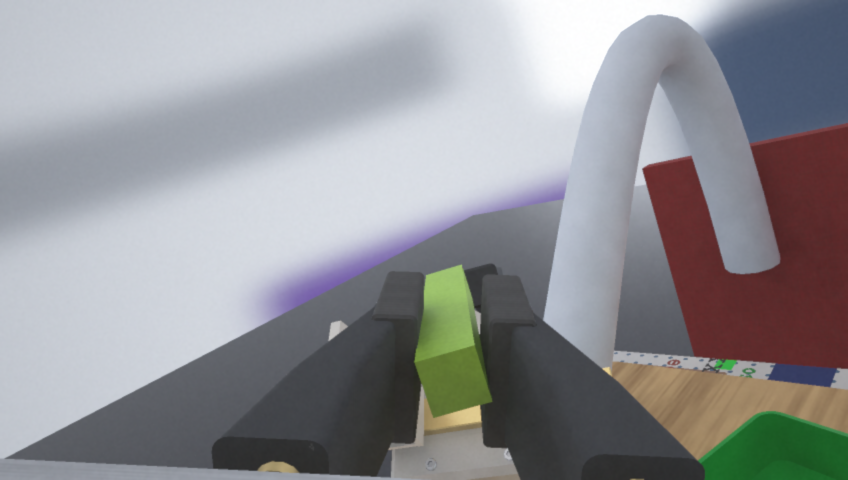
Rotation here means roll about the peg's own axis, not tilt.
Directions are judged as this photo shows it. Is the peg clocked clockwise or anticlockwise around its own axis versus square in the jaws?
anticlockwise

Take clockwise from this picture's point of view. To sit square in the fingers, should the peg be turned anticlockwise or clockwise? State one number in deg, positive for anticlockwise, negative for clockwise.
-19

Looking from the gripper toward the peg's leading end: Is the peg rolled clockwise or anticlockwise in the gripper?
anticlockwise
